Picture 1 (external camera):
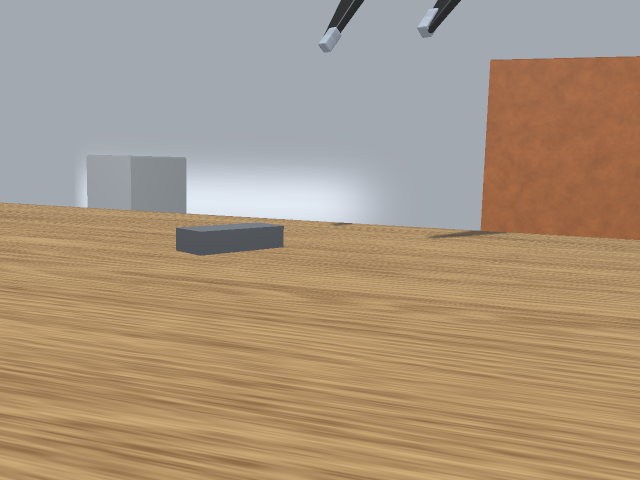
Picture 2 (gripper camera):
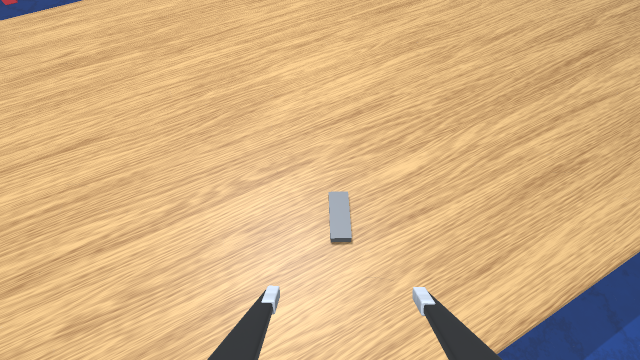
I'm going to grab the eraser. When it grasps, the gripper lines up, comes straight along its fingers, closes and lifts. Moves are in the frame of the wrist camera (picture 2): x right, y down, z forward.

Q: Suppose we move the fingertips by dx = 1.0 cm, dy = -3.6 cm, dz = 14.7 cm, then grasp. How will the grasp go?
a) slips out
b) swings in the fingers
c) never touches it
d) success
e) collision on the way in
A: d
